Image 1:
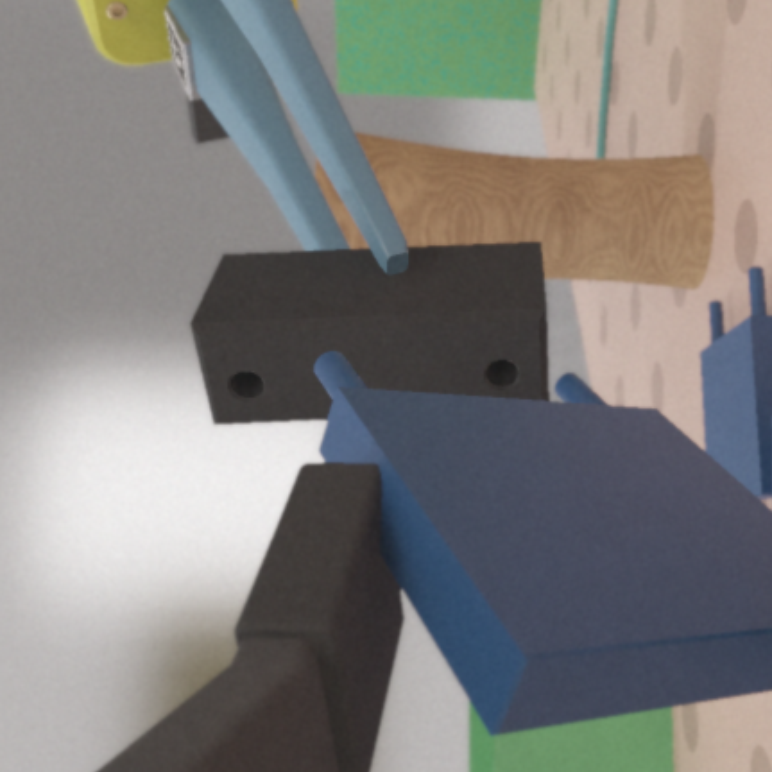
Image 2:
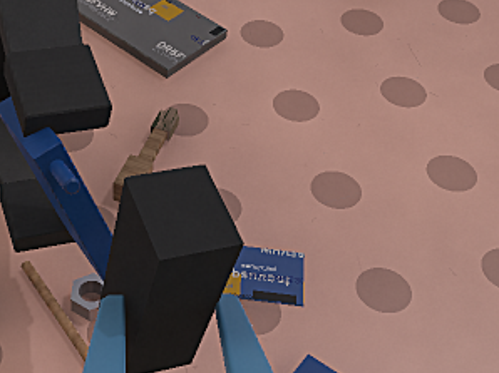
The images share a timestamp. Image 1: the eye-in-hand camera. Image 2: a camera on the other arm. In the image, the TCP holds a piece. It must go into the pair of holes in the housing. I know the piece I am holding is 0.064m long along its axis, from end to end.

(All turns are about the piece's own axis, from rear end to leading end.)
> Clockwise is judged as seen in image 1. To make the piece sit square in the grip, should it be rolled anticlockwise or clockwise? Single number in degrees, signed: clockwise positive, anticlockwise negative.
-24
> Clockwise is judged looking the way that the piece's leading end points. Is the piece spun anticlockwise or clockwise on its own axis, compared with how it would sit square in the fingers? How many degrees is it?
24 deg clockwise
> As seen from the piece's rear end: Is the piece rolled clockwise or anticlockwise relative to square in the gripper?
clockwise
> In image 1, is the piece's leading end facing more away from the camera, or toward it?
away
